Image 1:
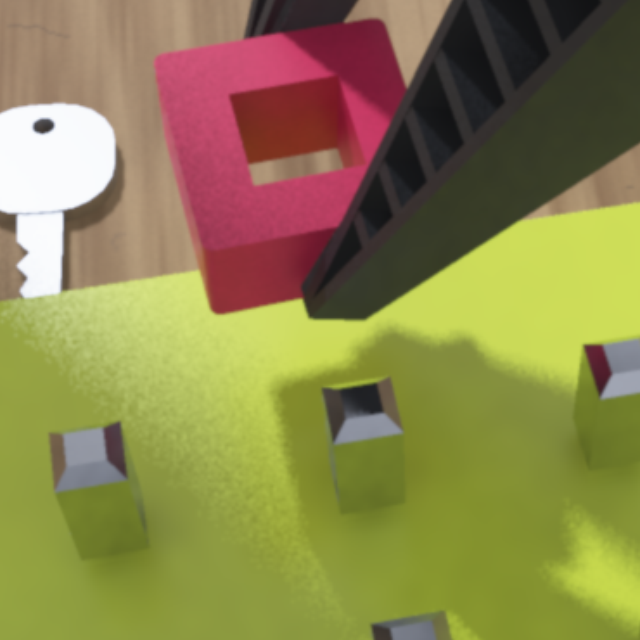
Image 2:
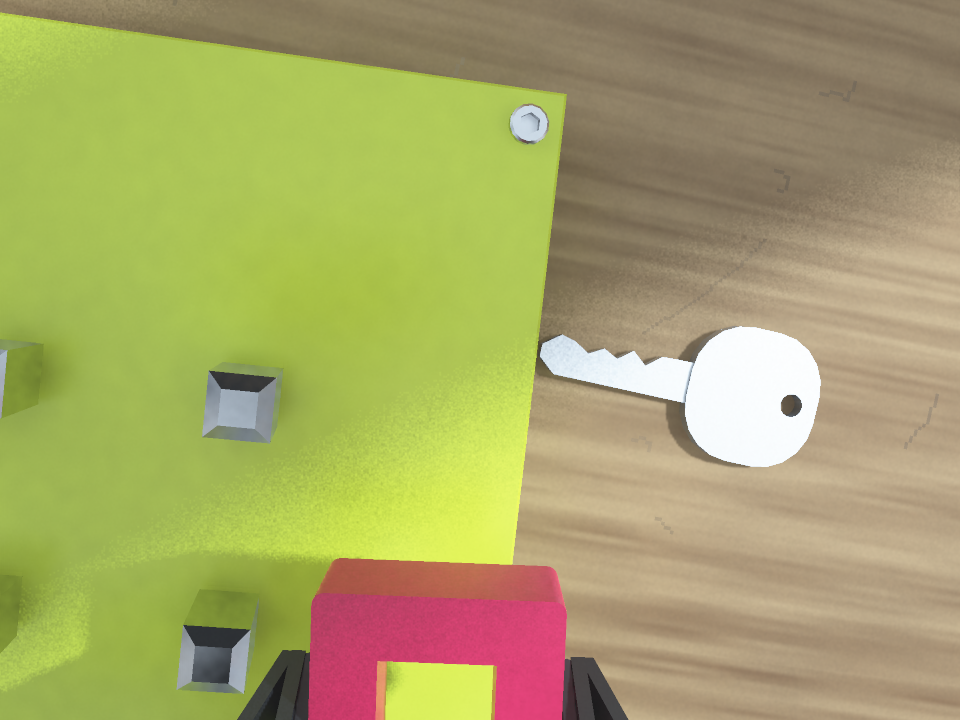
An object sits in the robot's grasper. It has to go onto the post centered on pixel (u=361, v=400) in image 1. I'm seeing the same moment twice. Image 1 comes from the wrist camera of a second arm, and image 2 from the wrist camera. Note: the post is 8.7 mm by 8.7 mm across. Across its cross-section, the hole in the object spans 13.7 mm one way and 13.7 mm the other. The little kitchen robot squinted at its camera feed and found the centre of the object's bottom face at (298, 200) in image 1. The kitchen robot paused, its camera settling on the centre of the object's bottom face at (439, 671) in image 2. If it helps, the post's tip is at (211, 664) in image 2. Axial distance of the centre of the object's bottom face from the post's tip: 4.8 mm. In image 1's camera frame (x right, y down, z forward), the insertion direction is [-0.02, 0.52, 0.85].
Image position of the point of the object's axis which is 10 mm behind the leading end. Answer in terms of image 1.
(297, 153)
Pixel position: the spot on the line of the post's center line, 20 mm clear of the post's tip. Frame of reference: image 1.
(354, 298)
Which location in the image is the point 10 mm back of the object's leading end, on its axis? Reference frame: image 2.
(436, 703)
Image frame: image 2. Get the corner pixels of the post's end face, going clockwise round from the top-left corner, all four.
(195, 645), (232, 648), (228, 683), (191, 681)
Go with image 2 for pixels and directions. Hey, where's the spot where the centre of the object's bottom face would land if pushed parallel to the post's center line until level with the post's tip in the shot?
(436, 659)
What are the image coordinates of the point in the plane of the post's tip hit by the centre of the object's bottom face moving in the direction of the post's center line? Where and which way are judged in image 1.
(301, 225)
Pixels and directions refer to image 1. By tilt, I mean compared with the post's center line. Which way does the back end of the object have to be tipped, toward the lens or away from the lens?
Away from the lens
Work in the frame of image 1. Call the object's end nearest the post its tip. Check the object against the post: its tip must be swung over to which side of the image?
Right
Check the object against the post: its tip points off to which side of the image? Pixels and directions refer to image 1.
Left
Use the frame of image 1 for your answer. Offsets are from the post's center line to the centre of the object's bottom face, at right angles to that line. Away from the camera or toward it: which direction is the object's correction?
Toward the camera.
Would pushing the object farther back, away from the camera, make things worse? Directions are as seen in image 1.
Yes
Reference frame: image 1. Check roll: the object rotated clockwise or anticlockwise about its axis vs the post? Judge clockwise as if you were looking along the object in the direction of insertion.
anticlockwise
